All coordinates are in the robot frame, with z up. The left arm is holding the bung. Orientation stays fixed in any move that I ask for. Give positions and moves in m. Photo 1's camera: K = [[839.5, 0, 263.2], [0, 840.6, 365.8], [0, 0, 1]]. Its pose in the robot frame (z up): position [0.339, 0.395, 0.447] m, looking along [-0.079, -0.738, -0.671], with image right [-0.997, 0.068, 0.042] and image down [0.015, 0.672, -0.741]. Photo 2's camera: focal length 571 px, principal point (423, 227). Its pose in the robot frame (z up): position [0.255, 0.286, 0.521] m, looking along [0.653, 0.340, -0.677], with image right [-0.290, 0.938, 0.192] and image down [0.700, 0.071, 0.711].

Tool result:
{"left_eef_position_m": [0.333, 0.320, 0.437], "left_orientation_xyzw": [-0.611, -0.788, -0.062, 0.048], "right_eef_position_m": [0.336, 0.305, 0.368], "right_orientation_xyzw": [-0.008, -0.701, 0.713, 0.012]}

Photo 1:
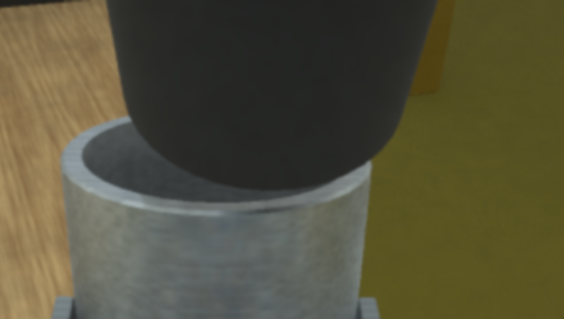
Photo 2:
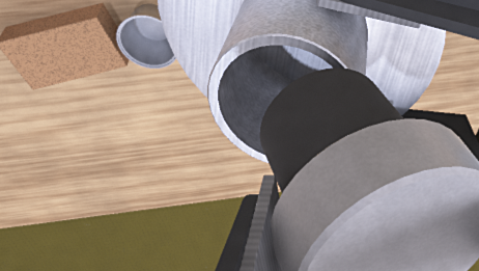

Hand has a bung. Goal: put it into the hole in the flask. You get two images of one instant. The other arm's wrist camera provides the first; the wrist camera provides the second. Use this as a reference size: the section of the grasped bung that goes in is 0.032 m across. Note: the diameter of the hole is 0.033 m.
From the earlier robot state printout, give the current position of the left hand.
[0.333, 0.320, 0.437]
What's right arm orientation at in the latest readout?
[-0.008, -0.701, 0.713, 0.012]
